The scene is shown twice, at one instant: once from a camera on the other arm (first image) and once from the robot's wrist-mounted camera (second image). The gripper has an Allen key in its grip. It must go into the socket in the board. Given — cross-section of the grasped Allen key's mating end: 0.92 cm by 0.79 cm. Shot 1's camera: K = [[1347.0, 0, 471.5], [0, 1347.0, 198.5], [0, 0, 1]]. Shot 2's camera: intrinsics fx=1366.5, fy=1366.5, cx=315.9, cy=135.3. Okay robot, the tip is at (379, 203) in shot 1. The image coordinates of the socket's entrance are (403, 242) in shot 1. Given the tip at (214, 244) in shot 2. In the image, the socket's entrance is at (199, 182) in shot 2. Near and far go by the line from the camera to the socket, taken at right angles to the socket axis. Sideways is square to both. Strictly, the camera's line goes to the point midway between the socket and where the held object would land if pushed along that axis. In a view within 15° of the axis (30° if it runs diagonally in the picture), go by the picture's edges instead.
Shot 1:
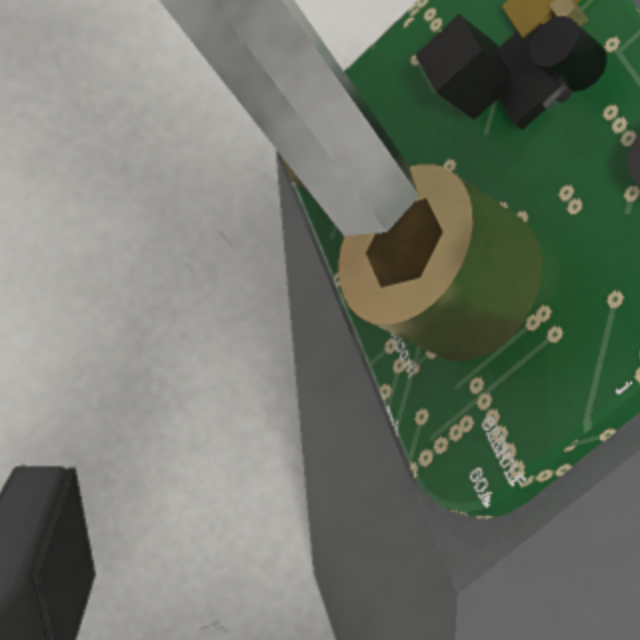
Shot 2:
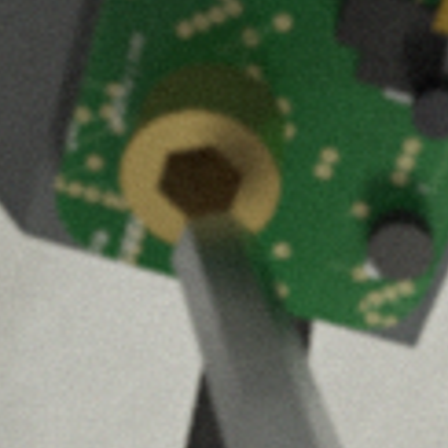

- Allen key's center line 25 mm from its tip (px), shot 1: (239, 14)
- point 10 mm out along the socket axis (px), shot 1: (336, 204)
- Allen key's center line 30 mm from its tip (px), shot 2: (277, 427)
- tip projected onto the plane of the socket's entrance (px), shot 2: (223, 204)
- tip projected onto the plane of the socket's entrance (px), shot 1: (432, 235)

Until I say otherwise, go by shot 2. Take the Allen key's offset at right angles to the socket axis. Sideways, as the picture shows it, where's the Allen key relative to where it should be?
Too far right

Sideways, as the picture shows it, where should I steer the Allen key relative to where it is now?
Further left

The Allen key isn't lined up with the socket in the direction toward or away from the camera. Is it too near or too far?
Too far

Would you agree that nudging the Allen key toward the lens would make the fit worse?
No

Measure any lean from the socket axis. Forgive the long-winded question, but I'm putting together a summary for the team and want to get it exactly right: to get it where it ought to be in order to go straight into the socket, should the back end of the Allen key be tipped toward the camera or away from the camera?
Away

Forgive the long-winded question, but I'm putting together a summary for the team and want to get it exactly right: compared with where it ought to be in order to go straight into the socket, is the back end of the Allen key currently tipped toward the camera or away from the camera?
Toward

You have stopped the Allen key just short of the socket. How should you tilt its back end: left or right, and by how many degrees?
Left, 16°

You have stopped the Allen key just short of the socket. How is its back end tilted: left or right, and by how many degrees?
Right, 16°

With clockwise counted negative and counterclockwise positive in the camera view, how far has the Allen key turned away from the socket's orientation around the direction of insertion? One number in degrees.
-4°
